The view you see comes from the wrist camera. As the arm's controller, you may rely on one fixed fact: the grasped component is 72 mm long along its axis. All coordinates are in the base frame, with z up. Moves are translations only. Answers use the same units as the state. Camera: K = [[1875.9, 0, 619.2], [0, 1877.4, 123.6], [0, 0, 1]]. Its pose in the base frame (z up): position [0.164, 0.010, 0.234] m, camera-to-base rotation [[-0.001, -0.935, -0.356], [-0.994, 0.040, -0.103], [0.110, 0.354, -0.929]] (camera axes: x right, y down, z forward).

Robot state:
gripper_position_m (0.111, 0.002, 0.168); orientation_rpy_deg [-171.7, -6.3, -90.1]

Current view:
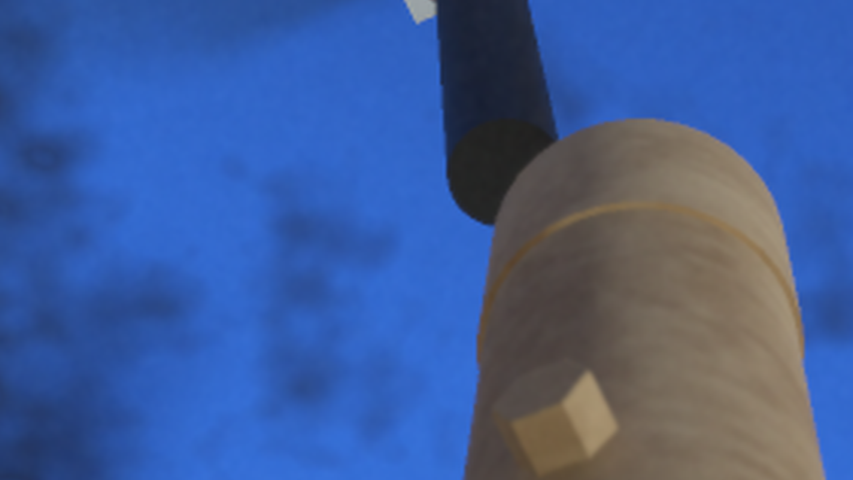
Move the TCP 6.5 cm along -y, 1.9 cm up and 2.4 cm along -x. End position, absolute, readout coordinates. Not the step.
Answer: (0.087, -0.063, 0.187)

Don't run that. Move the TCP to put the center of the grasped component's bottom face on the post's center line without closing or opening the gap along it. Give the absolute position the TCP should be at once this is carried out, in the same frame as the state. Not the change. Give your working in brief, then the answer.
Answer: Now at (0.111, 0.002, 0.168)
Move by (0.000, 0.008, 0.000)
x: 0.111 + 0.000 = 0.111
y: 0.002 + 0.008 = 0.010
z: 0.168 + 0.000 = 0.168
=> (0.111, 0.010, 0.168)
